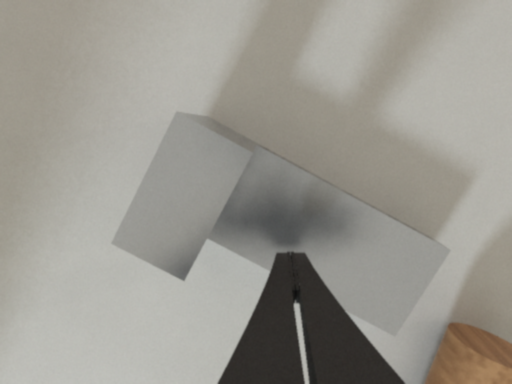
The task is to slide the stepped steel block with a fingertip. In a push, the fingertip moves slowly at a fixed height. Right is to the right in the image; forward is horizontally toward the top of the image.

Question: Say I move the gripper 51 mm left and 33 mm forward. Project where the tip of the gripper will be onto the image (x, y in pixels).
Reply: (161, 176)

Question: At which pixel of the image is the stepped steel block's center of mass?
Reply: (266, 213)

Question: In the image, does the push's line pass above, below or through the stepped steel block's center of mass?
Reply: Below it

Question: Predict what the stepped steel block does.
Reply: It slides, and turns clockwise by about 20° (seen from above).
